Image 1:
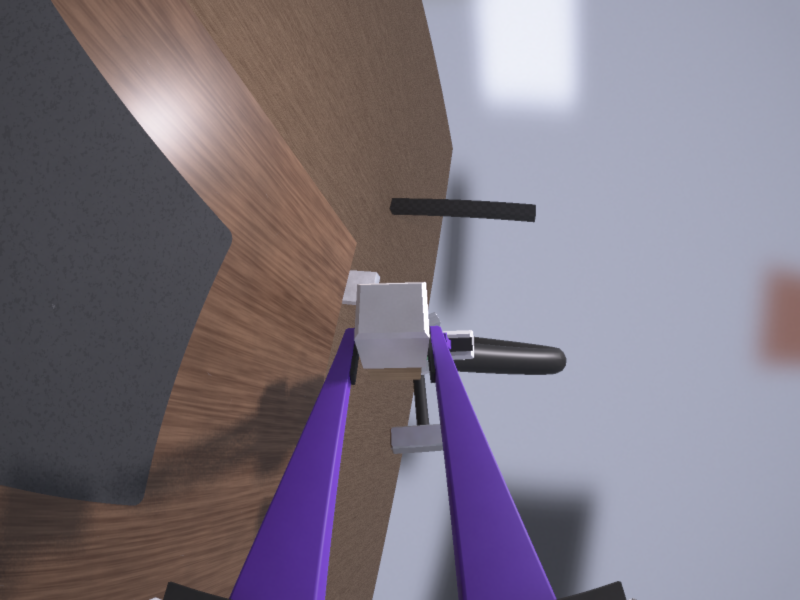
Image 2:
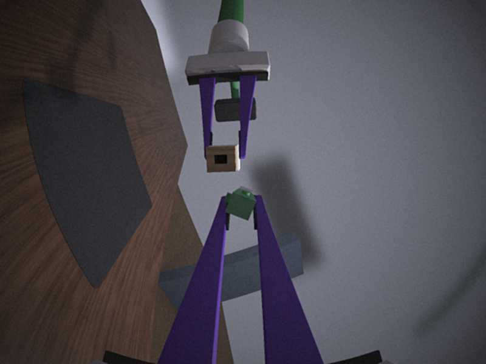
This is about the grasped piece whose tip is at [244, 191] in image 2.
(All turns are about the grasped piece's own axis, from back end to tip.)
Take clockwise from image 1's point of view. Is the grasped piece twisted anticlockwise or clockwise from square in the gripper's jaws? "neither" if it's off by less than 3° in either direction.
Anticlockwise
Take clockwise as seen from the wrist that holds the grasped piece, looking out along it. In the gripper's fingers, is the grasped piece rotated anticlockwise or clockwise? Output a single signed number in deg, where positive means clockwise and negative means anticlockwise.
23
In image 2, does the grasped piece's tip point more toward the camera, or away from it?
Away
